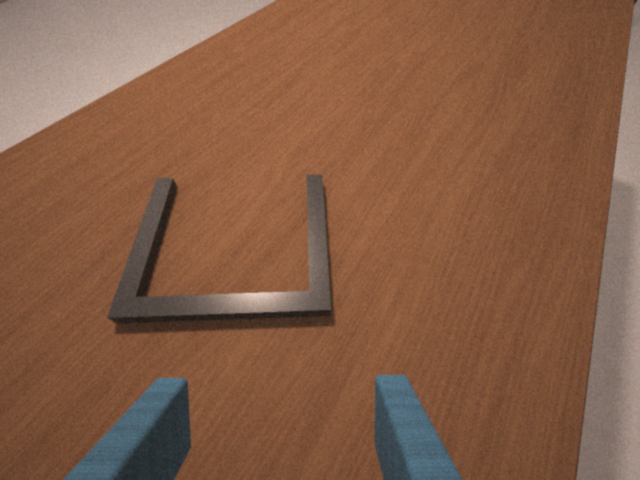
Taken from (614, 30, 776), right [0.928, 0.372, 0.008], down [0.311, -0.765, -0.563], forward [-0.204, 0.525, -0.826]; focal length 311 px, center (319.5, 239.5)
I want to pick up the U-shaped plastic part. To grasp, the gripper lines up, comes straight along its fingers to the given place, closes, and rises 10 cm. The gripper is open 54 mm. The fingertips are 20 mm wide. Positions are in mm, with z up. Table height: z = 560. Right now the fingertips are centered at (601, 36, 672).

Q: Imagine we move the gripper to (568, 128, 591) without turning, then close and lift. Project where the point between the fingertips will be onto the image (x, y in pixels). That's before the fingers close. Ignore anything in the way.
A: (308, 262)

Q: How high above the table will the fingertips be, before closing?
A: 31 mm

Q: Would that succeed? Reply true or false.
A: false

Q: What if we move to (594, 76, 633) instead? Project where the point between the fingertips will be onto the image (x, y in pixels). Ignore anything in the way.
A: (314, 324)

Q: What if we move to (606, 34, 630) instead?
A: (302, 431)

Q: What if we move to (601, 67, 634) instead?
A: (321, 346)
